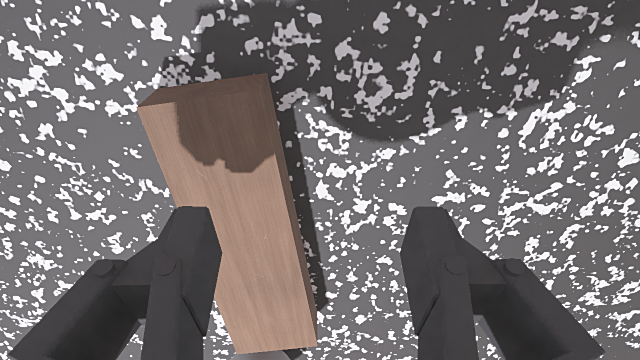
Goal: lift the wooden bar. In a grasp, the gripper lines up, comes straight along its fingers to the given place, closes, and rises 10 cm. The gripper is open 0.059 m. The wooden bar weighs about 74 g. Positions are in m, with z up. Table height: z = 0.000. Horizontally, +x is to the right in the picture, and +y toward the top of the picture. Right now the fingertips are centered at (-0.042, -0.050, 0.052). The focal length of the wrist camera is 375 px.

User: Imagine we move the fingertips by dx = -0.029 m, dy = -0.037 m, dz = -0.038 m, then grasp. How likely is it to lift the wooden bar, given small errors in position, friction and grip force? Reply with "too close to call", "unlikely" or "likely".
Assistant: likely

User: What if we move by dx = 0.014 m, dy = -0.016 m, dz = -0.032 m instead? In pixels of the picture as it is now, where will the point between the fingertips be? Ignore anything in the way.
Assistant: (345, 212)

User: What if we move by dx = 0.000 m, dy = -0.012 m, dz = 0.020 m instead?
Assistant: (311, 308)
